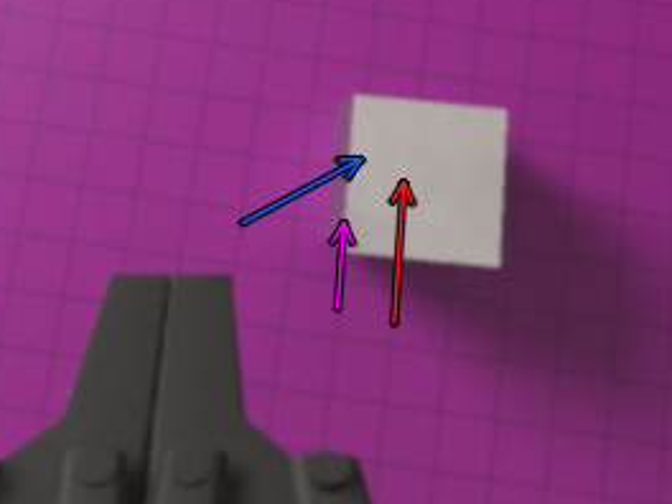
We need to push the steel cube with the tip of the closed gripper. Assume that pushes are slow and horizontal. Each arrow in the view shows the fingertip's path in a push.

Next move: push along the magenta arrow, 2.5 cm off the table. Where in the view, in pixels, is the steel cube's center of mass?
(410, 178)

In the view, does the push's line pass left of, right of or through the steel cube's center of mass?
Left of it

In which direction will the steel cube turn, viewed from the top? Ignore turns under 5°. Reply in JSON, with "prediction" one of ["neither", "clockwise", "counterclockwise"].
{"prediction": "clockwise"}
